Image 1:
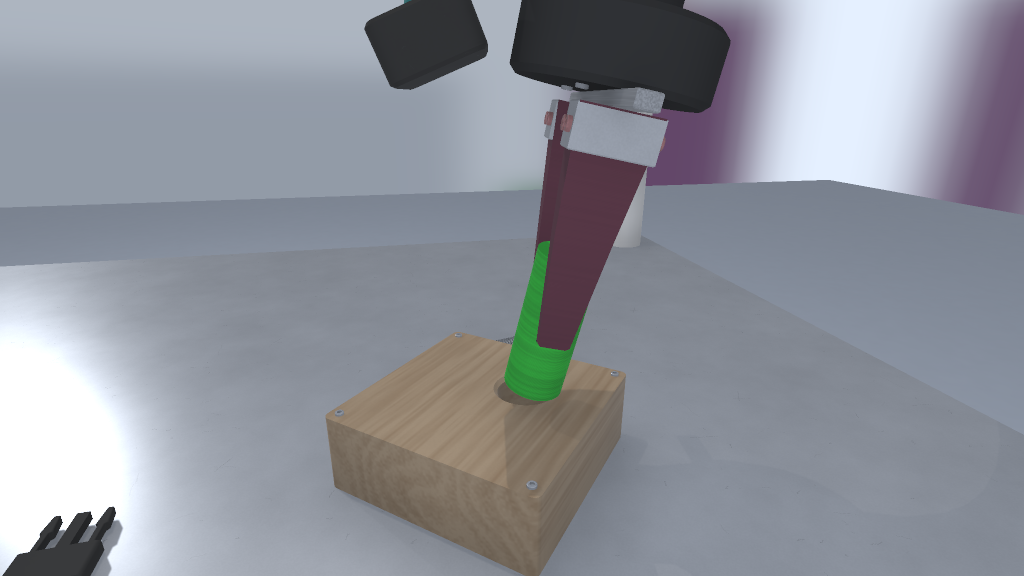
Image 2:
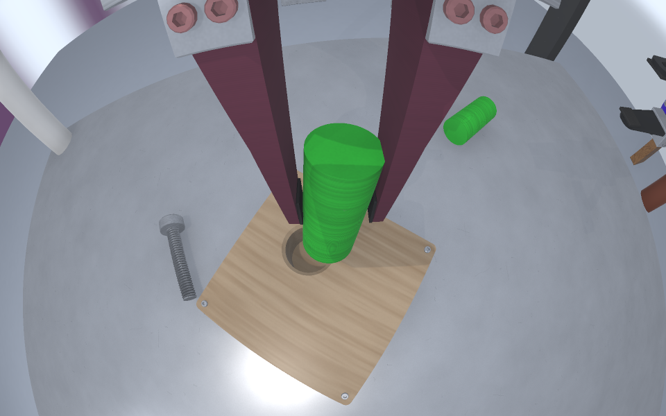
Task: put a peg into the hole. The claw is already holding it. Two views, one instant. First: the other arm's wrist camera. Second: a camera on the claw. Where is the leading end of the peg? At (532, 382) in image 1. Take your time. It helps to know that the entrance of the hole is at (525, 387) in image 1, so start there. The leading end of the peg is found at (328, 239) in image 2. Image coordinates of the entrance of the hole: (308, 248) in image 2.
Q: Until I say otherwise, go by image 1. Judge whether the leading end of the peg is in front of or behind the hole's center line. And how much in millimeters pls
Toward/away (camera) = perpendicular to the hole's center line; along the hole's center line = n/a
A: 11.6 mm in front
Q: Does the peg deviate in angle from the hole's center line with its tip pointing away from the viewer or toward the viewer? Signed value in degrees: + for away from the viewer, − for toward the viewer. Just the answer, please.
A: 5
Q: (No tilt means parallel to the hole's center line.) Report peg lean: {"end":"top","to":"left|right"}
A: {"end":"top","to":"right"}
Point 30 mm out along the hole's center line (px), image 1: (526, 335)
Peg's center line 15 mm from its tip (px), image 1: (540, 357)
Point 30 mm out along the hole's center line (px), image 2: (303, 234)
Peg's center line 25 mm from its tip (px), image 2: (332, 216)
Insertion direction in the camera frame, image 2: [0.01, 0.38, 0.92]
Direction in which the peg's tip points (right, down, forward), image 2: [-0.09, 0.56, 0.82]
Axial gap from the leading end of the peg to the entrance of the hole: 9.9 mm
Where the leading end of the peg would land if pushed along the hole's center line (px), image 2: (328, 244)
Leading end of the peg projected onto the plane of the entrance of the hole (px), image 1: (532, 400)
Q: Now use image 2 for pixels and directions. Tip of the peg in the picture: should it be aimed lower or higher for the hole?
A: higher
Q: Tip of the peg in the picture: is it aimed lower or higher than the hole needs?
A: lower
